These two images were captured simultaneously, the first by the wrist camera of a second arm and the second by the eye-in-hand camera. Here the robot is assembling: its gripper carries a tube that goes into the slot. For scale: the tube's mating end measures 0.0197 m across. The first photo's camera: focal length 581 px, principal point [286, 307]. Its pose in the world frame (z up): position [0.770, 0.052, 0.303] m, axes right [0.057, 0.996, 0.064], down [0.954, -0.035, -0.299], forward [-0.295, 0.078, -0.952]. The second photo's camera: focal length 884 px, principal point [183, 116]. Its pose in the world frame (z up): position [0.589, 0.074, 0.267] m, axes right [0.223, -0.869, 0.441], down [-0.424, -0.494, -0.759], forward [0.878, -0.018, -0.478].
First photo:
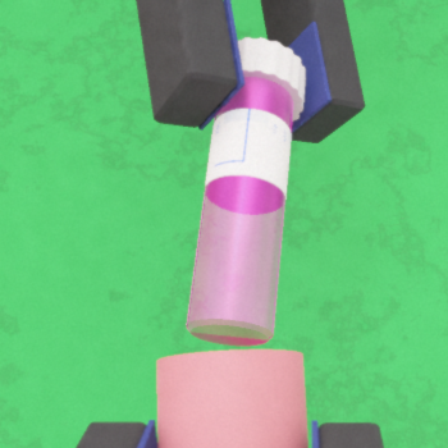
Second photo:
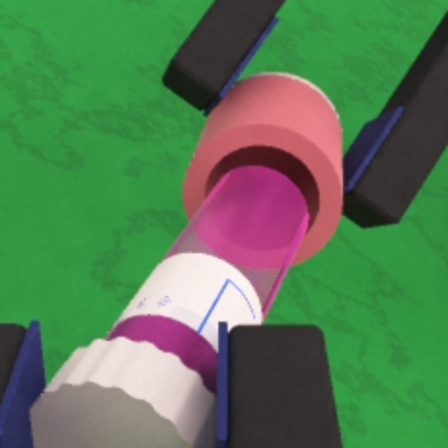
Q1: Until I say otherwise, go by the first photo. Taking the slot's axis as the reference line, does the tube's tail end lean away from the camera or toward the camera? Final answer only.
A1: away
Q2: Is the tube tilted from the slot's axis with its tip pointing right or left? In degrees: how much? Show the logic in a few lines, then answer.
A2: Tip at [229, 336]
50 mm back along its center line: [251, 144]
If it were straight, that would be at [221, 129]
The difference has a component of 29.6 px right
At about 4.09 px/mm, that's 29.6 / 4.09 = 7.2 mm
Its tail end leans asin(7.2 / 50) = 8° that way, so its tip points left
=> left, 8°
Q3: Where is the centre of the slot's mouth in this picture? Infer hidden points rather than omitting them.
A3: [230, 358]
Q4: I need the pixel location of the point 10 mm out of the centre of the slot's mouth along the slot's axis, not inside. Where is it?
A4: [229, 314]
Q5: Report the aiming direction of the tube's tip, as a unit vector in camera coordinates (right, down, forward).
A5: [-0.08, 0.95, -0.31]
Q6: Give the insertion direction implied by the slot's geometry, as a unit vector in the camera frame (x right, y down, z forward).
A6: [0.06, 0.98, -0.18]
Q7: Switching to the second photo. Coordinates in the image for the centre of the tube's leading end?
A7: [260, 209]
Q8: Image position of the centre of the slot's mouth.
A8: [261, 198]
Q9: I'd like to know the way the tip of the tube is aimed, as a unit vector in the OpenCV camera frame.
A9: [0.34, -0.36, 0.87]
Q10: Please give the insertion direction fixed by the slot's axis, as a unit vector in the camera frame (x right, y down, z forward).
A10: [0.16, -0.34, 0.93]
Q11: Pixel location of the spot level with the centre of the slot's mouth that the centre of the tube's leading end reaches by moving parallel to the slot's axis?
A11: [262, 198]
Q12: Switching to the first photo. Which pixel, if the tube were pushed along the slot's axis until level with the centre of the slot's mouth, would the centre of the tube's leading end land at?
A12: [230, 358]
